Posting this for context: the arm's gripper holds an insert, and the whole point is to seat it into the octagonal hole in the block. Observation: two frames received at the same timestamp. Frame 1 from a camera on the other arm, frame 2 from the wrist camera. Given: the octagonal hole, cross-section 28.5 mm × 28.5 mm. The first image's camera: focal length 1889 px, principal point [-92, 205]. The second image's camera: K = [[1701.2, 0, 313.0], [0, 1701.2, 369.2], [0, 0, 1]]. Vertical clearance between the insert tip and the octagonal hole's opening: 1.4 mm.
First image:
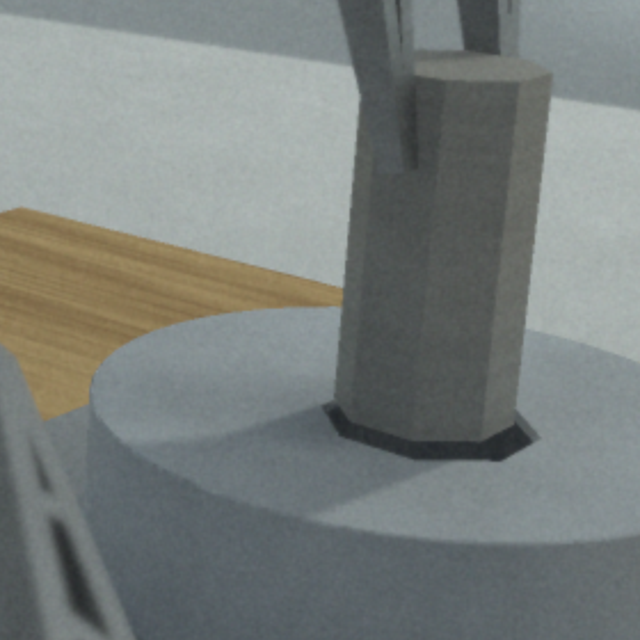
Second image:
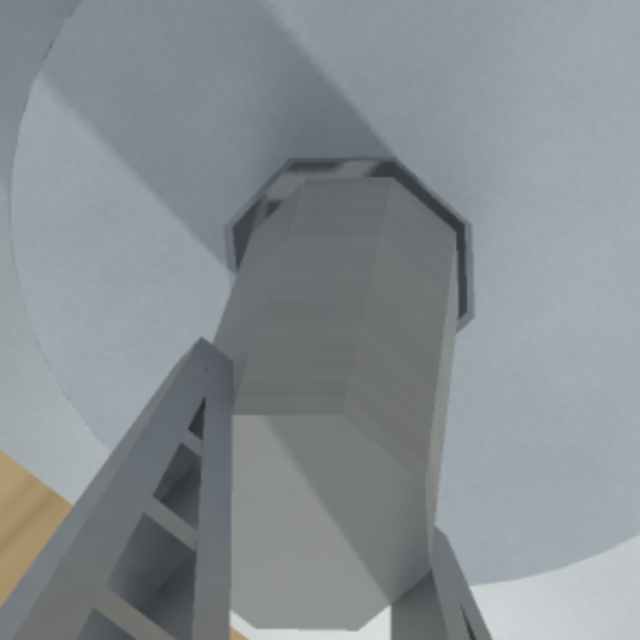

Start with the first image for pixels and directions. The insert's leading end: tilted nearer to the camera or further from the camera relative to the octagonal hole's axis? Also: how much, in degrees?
1 deg nearer
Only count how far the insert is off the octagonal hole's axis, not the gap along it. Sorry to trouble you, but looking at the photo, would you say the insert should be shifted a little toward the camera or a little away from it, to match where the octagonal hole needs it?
toward
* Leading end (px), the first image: [422, 410]
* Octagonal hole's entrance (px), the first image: [428, 421]
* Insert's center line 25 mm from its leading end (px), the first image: [438, 253]
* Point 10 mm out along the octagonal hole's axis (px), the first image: [434, 359]
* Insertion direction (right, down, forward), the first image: [-0.02, 0.97, 0.26]
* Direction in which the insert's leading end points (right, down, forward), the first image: [-0.02, 0.97, 0.25]
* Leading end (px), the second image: [355, 271]
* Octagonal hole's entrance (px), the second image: [349, 272]
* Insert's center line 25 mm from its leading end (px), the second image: [331, 374]
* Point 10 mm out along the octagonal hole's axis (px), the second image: [339, 310]
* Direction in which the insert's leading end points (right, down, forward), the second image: [0.13, -0.50, 0.86]
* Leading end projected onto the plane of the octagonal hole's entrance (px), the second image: [356, 266]
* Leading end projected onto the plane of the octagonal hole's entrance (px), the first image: [421, 419]
